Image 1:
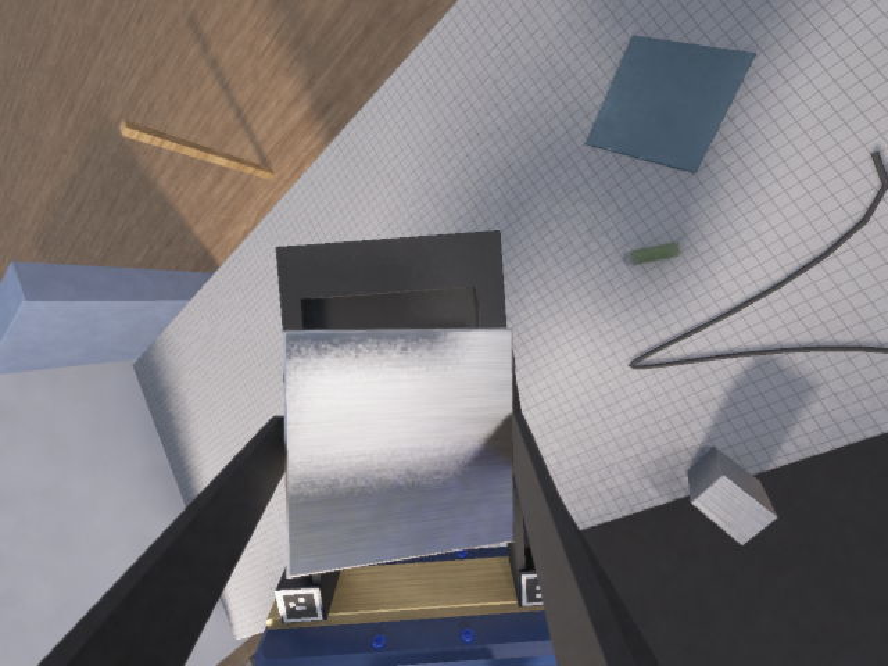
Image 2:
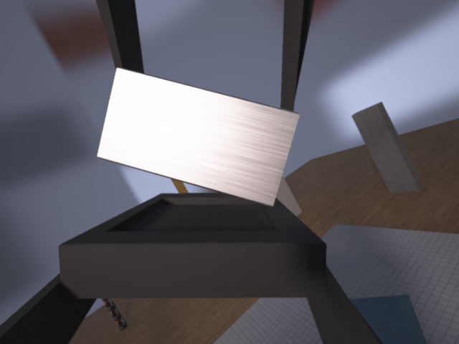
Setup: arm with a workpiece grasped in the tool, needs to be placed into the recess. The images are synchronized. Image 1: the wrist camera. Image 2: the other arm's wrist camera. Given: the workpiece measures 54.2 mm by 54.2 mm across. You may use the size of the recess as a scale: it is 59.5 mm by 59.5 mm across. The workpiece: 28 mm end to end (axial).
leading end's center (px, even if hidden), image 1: [390, 419]
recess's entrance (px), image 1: [395, 380]
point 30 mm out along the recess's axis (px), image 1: [381, 396]
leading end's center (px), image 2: [201, 175]
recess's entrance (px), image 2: [205, 209]
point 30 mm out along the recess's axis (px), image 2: [204, 144]
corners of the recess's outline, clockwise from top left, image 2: [104, 231], [162, 197], [260, 196], [284, 230]
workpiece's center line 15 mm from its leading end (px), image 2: [210, 141]
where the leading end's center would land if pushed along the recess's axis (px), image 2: [202, 214]
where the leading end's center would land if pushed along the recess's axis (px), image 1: [397, 408]
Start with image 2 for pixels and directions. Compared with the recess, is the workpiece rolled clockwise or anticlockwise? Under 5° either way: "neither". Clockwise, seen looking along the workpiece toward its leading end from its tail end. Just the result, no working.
neither
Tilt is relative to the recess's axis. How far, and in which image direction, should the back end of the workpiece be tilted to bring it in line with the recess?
16° to the left
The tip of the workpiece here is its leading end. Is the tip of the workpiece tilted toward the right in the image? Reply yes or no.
no
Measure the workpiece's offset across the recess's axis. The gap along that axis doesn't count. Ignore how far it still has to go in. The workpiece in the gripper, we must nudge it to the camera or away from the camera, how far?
Away from the camera, 9 mm.
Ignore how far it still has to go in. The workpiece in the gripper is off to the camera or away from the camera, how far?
To the camera, 9 mm.
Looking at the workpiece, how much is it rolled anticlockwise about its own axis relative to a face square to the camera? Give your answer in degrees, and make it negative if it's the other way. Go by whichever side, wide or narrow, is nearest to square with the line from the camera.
-10
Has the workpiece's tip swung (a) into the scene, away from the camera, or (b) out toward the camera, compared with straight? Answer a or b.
a
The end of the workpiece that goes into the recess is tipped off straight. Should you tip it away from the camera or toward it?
toward
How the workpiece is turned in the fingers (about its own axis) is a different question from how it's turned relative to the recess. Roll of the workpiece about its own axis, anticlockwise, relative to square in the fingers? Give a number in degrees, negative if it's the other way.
0
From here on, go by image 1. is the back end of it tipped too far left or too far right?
right
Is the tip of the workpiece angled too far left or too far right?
Too far left
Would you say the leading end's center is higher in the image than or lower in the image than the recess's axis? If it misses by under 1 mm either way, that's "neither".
lower
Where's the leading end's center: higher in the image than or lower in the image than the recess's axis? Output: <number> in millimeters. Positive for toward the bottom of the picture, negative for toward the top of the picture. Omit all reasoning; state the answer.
+9
